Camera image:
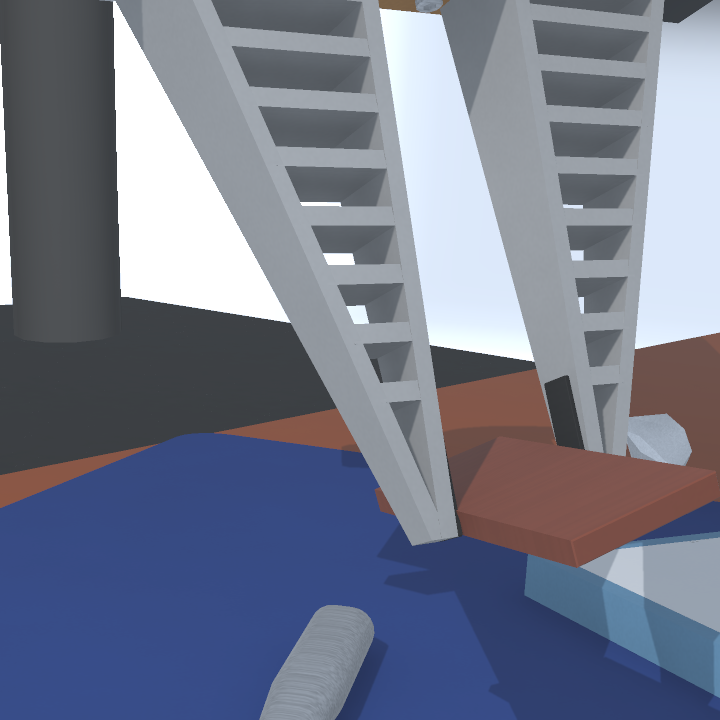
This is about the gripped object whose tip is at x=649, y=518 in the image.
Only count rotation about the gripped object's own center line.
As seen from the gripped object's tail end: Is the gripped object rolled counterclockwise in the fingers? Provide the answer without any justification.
no
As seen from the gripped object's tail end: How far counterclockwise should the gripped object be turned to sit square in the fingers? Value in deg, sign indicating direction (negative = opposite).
+15
